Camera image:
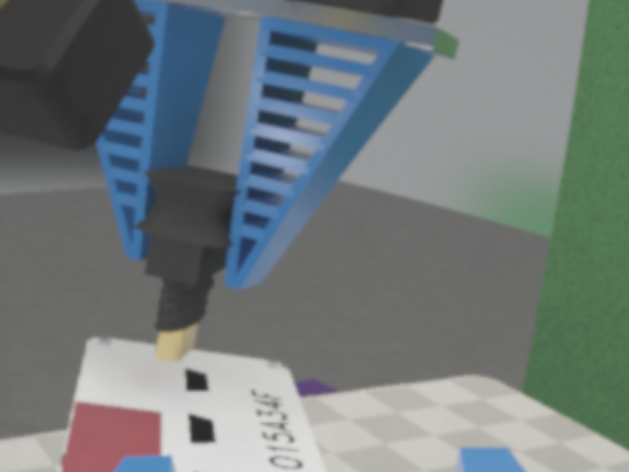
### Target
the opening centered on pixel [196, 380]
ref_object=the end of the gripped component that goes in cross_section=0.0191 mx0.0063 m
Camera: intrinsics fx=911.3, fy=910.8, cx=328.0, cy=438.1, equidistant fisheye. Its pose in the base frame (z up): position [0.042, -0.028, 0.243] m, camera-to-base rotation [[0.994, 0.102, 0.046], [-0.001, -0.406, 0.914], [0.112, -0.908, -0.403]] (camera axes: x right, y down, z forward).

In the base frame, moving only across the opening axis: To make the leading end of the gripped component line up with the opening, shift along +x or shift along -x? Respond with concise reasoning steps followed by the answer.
Move right ≈ 7.4 mm, along [0.99, 0.09, -0.10]
Move farther from the camera ≈ 10.9 mm, along [-0.09, 1.00, -0.01]
x: 7.4 × 0.99 + 10.9 × -0.09 = 6.3 mm
Final answer: +x

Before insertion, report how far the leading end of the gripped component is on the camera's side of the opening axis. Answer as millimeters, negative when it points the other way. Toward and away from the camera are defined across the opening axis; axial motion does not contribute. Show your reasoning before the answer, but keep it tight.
Tip at (175, 352), opening at (196, 380)
Gap along the axis ≈ 11.3 mm
Pushed straight in, it lands at (169, 389)
Its miss has a component of 13.2 px closer to the camera
Scale that way ≈ 1.22 px/mm
Offset = 13.2 / 1.22 = 10.8 mm
Final answer: 10.8

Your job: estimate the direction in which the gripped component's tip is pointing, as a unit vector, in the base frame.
[-0.10, -0.02, -0.99]

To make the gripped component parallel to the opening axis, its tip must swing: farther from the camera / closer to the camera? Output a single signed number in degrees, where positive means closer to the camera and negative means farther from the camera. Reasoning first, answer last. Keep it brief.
If it were straight, the gripped component would be seen about 71° from end-on
It's seen about 71° from end-on
Its back end leans 71 - 71 = 0°
Final answer: 0

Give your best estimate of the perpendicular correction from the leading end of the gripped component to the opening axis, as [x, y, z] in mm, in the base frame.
[6.4, 11.5, -0.8]

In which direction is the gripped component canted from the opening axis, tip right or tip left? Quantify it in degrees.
0°

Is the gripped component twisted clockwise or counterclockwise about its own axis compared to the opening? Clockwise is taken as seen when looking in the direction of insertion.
clockwise
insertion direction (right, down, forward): [-0.21, 0.90, 0.38]
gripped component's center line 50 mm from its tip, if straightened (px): (206, 179)
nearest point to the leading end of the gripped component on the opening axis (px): (202, 345)
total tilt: 0°
